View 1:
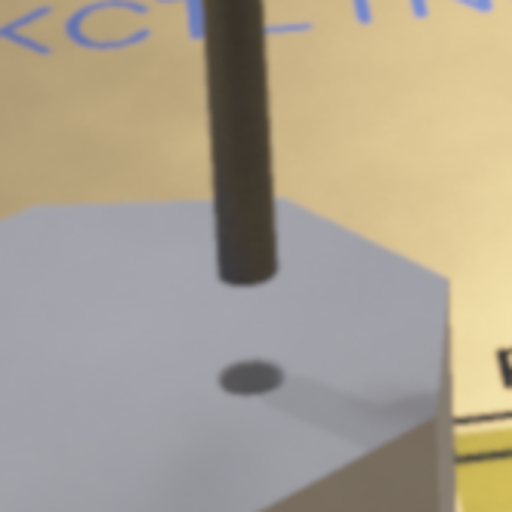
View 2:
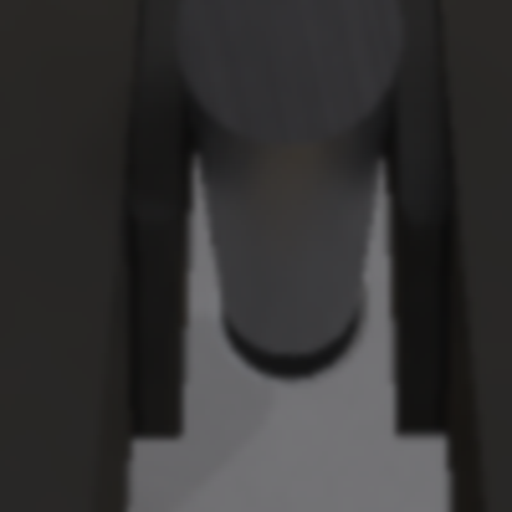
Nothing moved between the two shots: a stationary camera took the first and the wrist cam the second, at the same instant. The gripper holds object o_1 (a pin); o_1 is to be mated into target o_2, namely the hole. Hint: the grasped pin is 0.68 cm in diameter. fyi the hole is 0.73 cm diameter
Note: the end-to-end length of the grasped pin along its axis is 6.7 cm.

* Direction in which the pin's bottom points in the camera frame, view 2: [-0.03, 0.33, 0.94]
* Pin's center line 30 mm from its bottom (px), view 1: [234, 29]
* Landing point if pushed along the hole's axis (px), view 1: [253, 376]
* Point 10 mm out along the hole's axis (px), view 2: [290, 286]
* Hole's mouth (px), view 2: [290, 307]
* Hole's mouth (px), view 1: [252, 376]
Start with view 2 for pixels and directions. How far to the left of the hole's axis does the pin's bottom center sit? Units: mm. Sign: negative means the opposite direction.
0
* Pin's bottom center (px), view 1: [248, 271]
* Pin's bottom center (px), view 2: [290, 280]
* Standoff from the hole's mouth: 13 mm
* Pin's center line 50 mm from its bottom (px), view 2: [289, 118]
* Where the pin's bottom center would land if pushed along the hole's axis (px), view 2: [290, 309]
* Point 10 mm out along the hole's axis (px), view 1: [248, 298]
